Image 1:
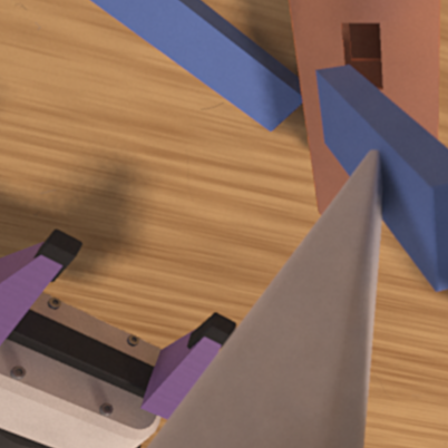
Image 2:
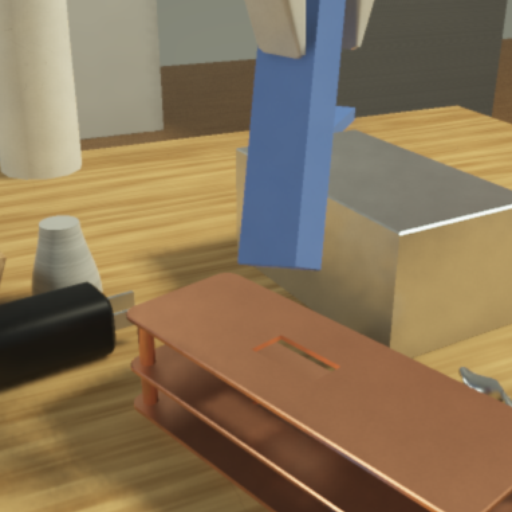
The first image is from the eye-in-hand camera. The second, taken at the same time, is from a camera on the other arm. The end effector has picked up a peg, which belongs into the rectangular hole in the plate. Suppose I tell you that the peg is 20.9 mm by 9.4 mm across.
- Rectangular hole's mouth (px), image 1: [362, 57]
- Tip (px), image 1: [336, 104]
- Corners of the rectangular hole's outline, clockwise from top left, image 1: [340, 23], [380, 23], [383, 89], [346, 89]
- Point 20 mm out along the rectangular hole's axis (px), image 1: [358, 93]
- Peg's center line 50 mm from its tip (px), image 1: [395, 168]
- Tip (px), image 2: [278, 267]
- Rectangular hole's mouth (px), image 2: [295, 357]
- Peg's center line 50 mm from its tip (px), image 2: [296, 72]
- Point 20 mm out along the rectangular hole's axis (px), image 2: [296, 292]
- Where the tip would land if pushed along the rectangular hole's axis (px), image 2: [277, 362]
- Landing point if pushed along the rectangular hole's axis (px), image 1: [345, 52]

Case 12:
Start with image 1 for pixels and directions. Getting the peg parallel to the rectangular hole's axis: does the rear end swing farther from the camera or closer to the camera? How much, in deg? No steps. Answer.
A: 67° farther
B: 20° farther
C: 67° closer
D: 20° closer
B

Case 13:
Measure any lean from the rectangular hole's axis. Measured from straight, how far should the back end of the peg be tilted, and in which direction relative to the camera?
20°, away from the camera

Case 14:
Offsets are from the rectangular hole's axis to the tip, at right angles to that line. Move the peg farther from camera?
Yes

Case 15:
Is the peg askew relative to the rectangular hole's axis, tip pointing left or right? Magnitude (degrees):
Left, 18°

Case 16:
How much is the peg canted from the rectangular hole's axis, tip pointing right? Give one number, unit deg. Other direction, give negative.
-18

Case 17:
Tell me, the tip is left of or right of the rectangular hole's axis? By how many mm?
Left, 6 mm

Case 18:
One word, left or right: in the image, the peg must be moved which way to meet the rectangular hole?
right

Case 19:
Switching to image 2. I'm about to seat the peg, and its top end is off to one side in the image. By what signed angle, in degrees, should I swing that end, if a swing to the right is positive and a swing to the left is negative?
-4°

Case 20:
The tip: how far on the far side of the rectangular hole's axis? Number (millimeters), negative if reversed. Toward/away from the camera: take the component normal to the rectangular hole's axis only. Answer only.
-2
